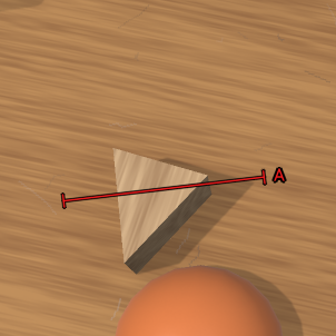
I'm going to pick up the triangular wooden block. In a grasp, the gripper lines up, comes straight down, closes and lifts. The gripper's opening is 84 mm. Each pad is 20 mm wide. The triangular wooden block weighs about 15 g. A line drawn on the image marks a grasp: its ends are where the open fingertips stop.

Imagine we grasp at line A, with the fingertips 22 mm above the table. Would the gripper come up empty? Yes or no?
No
